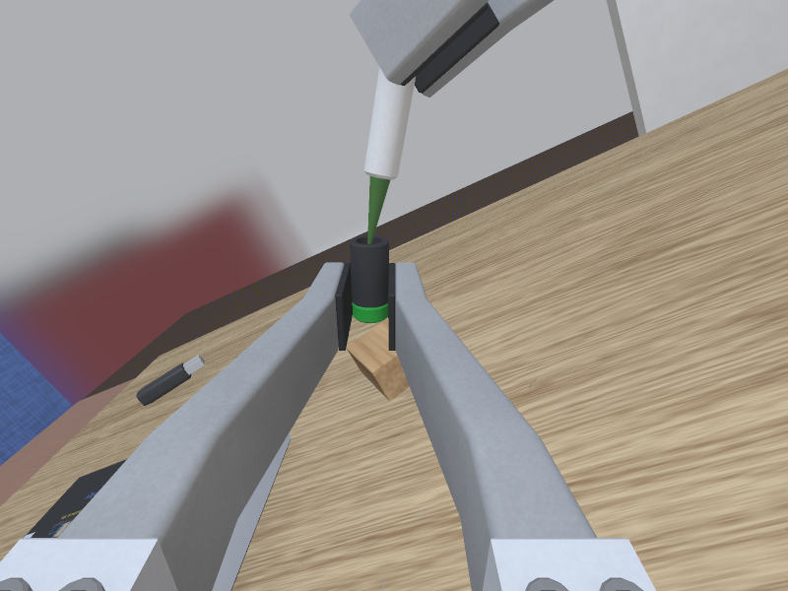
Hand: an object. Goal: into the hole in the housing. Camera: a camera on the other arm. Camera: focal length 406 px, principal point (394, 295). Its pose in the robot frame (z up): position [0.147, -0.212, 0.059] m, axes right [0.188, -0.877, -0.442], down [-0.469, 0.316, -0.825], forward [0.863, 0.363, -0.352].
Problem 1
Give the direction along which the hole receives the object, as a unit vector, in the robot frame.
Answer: [-0.09, 0.43, -0.90]

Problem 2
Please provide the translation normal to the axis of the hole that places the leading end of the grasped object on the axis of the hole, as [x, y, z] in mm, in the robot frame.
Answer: [7.2, 2.0, 0.3]

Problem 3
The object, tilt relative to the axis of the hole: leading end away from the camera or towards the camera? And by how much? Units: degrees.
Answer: Towards, 1°

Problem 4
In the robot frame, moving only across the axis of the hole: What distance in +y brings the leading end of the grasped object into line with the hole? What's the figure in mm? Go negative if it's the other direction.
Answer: 2.0

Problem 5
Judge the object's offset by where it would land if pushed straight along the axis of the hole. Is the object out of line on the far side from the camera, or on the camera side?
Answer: On the camera side, 7.5 mm.

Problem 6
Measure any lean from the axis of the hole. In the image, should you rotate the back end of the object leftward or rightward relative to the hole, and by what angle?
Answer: Leftward, 10°

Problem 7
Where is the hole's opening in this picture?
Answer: (369, 240)

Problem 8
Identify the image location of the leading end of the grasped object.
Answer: (369, 243)

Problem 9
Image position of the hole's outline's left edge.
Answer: (355, 240)

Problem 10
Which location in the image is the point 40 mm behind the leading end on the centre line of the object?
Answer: (390, 113)

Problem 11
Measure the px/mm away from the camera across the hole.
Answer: 0.8

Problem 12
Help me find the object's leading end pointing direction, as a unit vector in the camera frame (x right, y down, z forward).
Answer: [-0.18, 0.91, 0.37]

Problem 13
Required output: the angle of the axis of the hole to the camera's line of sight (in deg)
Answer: 74°

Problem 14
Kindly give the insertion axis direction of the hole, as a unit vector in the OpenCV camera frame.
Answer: [0.00, 0.92, 0.40]

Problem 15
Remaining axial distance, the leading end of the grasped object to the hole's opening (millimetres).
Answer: 1.0 mm

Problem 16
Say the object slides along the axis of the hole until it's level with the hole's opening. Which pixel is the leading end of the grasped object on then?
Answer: (369, 246)
